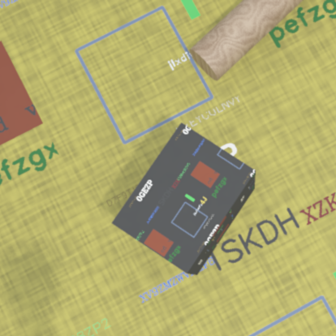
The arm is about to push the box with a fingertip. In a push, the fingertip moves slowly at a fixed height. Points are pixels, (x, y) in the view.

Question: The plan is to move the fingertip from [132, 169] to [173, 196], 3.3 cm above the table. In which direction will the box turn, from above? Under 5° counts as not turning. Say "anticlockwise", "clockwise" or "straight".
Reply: straight
